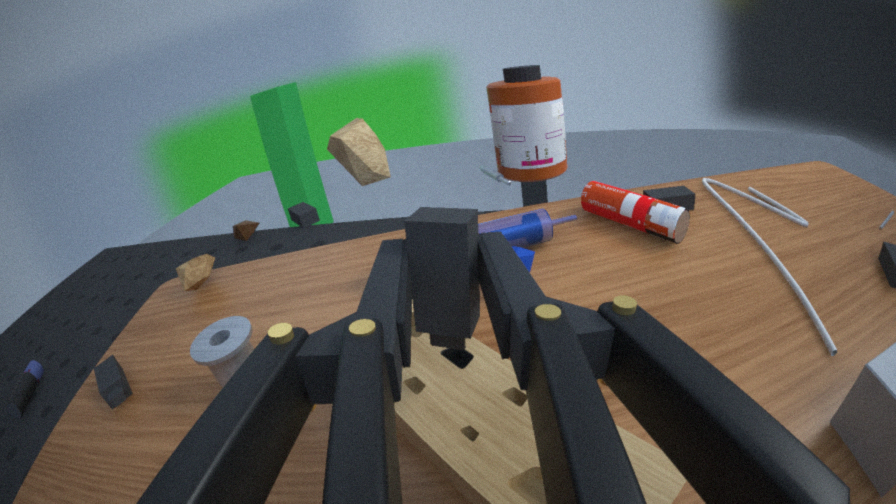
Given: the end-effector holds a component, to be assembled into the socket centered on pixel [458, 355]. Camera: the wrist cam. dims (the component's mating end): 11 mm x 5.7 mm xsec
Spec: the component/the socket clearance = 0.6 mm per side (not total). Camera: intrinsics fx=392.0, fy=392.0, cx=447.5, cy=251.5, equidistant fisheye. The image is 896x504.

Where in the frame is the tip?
(449, 342)
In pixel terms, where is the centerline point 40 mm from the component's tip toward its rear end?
(442, 216)
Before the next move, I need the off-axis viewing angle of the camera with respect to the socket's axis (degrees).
47 degrees
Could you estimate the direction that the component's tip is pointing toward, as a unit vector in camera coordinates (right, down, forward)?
[0.05, 0.92, 0.40]
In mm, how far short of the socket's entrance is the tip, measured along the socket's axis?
15.5 mm
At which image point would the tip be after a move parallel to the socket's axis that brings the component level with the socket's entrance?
(457, 376)
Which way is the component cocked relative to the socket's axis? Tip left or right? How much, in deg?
left, 7 degrees
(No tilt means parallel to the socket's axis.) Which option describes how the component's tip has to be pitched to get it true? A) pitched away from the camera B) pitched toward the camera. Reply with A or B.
A
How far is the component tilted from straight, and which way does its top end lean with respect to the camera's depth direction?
4 degrees, top end away from the camera
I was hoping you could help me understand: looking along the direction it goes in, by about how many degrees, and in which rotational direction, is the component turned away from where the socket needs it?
35° counterclockwise
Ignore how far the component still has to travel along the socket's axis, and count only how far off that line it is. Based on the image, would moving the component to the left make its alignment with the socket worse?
Yes
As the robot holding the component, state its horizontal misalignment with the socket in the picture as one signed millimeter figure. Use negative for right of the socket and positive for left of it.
+1.7 mm
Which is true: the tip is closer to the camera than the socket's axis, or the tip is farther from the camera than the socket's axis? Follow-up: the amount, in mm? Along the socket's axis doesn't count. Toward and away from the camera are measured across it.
closer, 10.0 mm
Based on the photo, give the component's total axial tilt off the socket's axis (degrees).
8 degrees
